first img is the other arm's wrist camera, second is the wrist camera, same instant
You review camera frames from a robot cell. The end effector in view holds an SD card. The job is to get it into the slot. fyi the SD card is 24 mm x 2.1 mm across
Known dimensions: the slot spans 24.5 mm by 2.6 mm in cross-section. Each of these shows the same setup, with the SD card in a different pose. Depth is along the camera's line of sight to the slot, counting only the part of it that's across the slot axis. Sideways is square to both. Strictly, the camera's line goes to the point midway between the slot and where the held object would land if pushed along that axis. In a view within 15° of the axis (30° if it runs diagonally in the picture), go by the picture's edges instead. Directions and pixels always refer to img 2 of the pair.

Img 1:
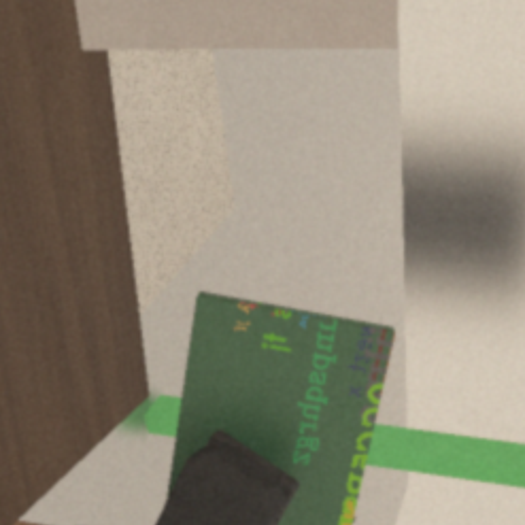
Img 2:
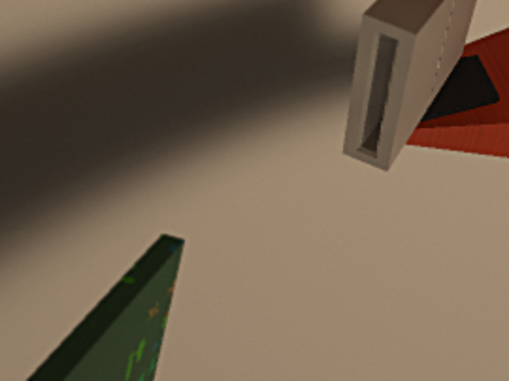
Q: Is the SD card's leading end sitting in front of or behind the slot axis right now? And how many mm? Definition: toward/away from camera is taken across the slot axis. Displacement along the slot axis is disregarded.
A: Behind, 4.8 mm
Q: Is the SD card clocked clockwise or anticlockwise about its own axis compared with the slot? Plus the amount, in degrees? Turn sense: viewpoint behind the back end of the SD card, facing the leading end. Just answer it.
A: Clockwise, 2 deg
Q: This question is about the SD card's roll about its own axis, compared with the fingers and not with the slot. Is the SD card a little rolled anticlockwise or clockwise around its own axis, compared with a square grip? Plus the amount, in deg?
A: Clockwise, 21 deg
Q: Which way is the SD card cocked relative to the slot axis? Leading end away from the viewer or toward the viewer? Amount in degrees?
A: Away, 14 deg
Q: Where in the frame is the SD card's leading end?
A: (155, 324)
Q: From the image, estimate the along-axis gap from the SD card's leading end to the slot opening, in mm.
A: 30.9 mm

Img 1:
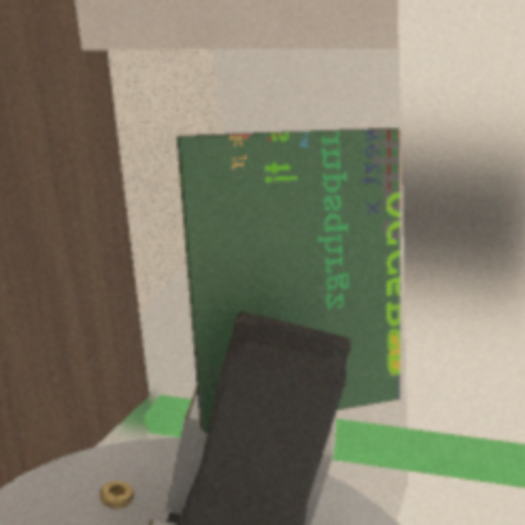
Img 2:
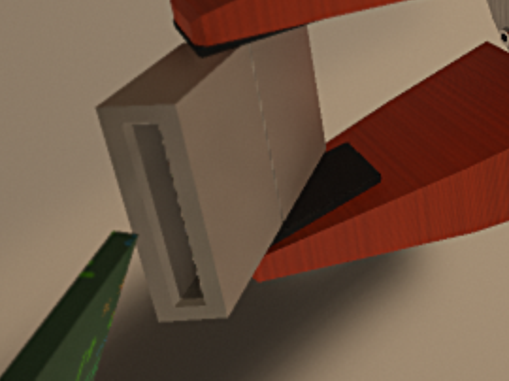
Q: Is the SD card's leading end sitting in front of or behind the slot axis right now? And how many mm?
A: Behind, 4.0 mm
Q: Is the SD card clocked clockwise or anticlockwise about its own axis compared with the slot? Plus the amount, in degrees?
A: Clockwise, 24 deg
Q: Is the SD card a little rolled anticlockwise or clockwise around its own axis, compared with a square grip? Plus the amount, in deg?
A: Clockwise, 24 deg
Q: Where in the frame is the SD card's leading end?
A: (97, 327)
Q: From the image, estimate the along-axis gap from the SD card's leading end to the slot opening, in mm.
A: 8.8 mm

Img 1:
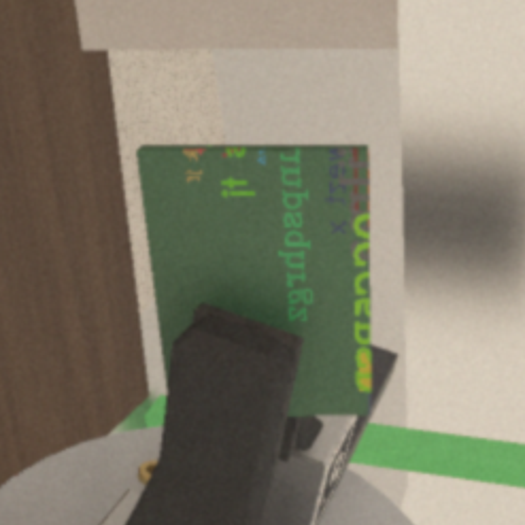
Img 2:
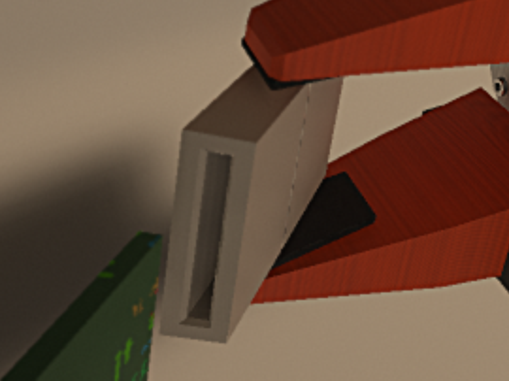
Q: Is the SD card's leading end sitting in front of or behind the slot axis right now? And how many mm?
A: 0.0 mm
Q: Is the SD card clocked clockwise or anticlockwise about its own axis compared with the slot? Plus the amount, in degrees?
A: 0 deg
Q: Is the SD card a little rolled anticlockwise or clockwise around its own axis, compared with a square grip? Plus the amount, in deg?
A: Clockwise, 16 deg
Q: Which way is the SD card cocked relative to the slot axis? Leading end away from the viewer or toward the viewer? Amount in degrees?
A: 0 deg
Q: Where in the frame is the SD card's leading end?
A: (142, 328)
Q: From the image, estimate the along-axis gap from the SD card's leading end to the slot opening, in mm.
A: 10.0 mm

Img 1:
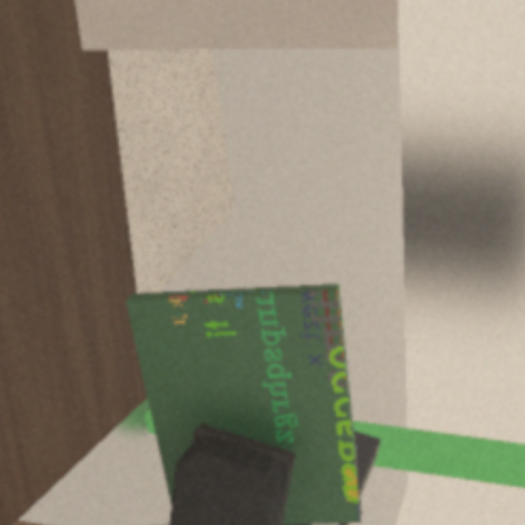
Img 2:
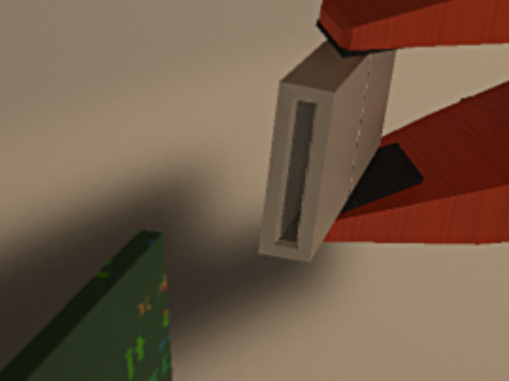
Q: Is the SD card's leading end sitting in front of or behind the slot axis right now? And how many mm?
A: In front, 3.1 mm
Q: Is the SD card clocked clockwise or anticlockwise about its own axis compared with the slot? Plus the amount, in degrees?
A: Anticlockwise, 4 deg
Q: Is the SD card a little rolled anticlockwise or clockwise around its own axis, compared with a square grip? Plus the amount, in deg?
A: Clockwise, 10 deg
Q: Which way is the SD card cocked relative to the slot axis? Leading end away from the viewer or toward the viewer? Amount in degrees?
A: Toward, 4 deg
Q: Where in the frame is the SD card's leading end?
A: (160, 324)
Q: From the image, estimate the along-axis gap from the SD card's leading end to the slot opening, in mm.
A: 26.3 mm
